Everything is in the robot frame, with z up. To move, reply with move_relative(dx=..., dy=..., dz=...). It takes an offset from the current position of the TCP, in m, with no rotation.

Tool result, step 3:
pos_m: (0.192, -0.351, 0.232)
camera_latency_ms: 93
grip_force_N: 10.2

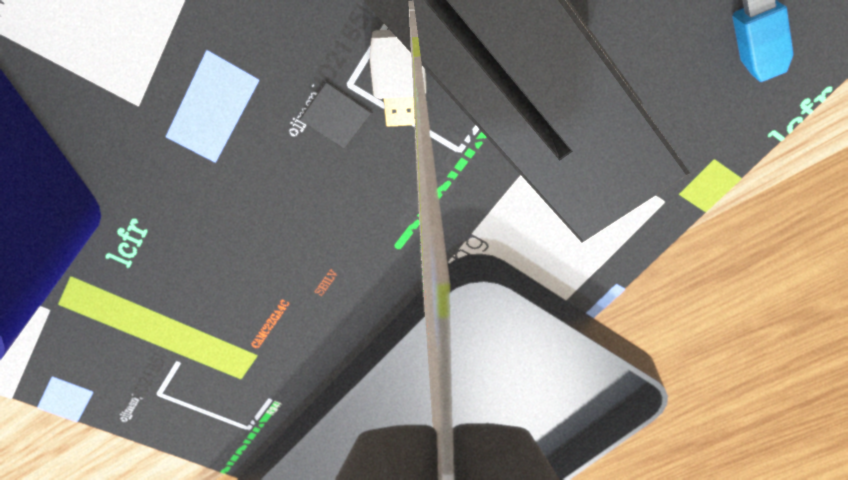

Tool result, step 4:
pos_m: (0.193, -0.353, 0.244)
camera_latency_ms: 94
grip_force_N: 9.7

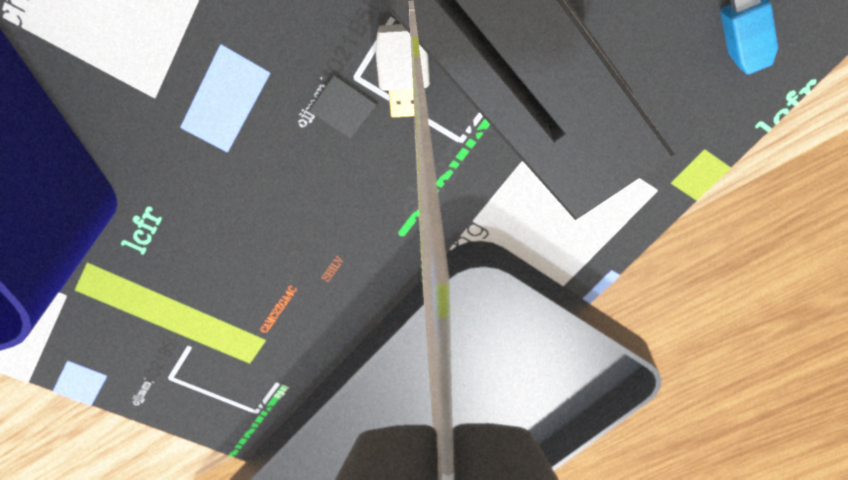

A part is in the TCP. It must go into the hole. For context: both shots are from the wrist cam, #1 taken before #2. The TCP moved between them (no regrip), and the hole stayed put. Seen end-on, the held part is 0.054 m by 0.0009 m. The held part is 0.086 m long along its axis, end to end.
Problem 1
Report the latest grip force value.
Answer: 9.7 N
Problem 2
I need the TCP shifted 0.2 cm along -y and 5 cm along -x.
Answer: move_relative(dx=-0.050, dy=-0.002, dz=0.000)
